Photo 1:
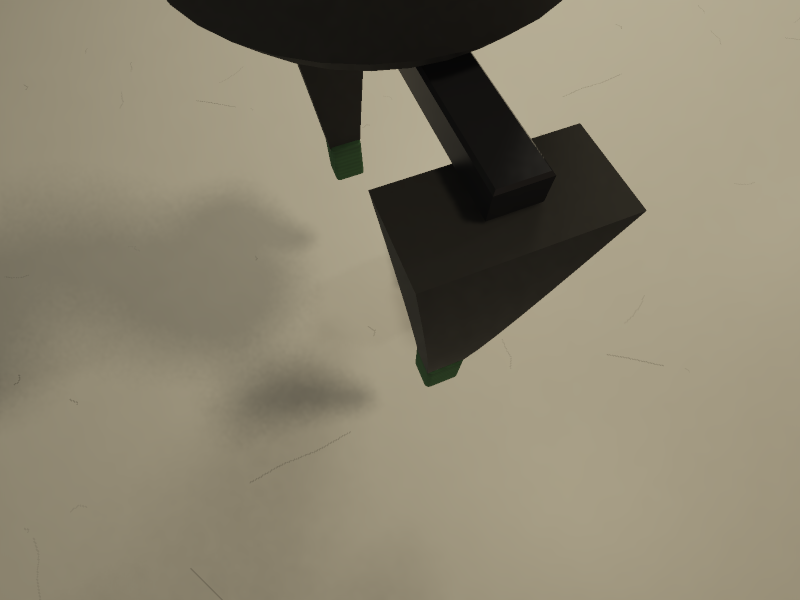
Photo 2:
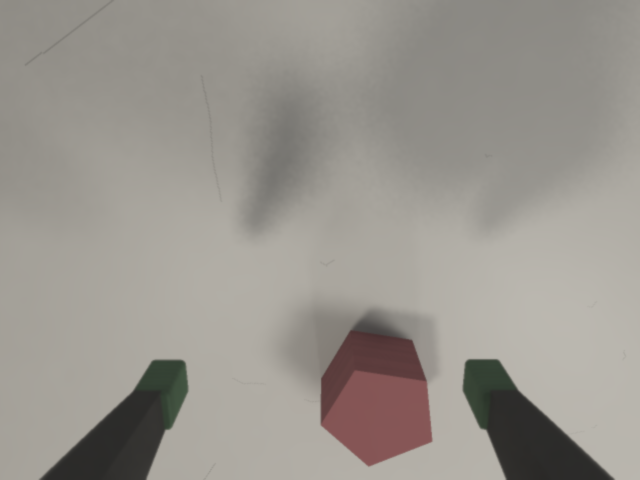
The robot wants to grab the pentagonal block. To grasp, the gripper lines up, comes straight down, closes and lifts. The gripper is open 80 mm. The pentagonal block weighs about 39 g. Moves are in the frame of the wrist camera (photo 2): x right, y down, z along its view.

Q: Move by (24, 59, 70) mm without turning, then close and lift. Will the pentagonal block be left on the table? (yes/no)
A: yes
